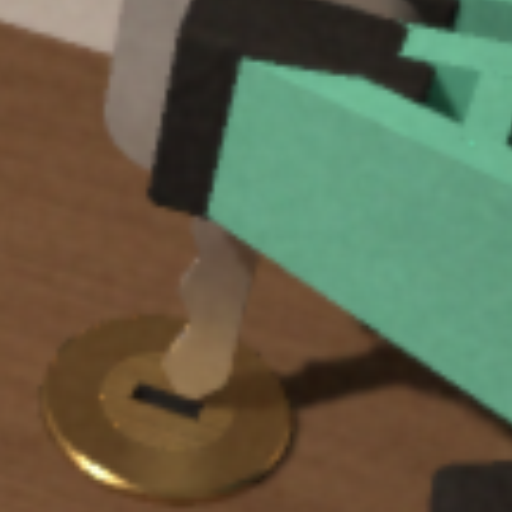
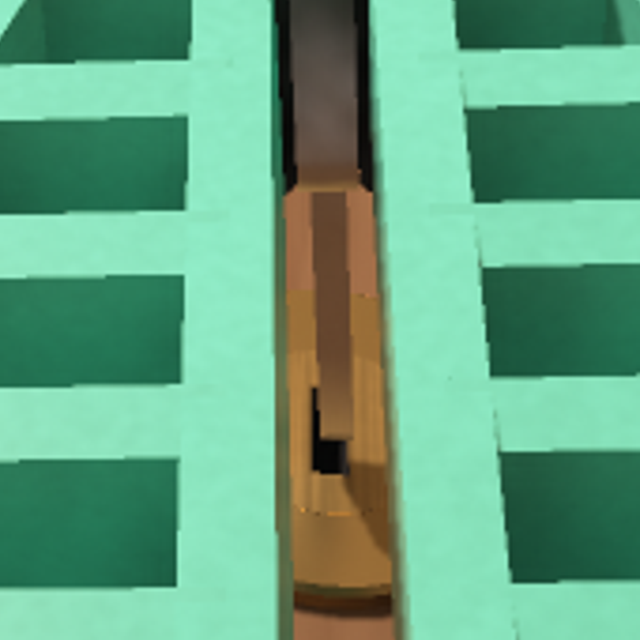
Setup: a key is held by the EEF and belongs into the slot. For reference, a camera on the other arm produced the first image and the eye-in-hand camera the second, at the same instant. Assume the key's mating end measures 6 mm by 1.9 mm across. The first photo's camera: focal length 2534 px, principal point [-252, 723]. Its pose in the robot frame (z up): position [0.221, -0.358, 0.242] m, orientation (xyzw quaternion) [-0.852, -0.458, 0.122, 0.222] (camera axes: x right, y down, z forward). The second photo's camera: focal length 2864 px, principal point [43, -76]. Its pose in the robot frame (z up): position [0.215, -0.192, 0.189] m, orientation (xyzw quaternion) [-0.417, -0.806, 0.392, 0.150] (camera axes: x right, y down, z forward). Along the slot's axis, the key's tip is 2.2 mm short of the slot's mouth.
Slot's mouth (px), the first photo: [167, 401]
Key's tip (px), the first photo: [189, 388]
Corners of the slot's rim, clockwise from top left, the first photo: [137, 381], [204, 404], [197, 420], [129, 397]
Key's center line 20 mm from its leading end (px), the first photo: [223, 242]
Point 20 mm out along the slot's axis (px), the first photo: [210, 237]
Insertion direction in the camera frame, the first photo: [-0.04, 0.58, 0.81]
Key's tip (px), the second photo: [336, 428]
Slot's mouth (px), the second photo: [329, 430]
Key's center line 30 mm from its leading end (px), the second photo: [323, 39]
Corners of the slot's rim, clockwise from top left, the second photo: [311, 386], [348, 389], [349, 476], [310, 473]
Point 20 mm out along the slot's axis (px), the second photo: [368, 190]
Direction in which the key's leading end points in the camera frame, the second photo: [0.09, 0.76, 0.64]
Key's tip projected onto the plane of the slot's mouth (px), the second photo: [332, 453]
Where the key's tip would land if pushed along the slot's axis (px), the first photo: [184, 405]
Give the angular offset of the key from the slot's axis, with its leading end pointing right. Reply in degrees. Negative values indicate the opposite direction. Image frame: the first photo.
1
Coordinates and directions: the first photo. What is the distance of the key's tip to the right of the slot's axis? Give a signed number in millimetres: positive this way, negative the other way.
1.6
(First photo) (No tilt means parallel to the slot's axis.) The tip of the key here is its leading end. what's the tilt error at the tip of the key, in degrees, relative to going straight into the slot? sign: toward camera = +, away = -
-7°
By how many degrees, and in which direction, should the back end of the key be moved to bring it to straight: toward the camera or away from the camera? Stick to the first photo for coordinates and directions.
7°, away from the camera
